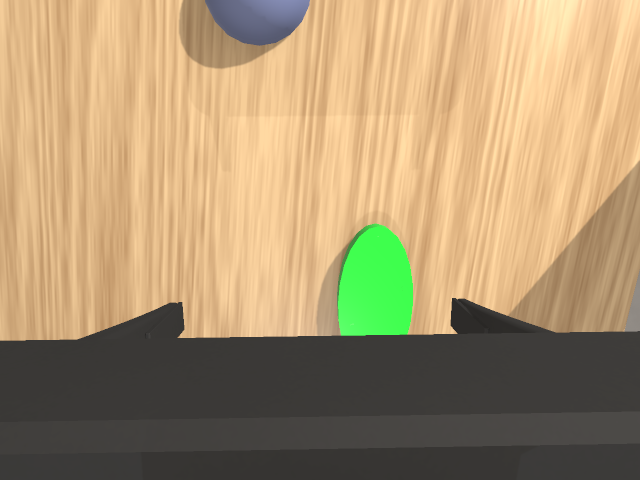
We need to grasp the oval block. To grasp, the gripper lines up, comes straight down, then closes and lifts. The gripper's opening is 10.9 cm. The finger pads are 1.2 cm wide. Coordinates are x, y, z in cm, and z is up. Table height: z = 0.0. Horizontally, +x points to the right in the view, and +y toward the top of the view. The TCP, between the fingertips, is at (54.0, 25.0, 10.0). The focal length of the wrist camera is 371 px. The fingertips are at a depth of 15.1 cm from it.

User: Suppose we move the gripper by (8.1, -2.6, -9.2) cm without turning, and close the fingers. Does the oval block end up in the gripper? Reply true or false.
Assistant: false
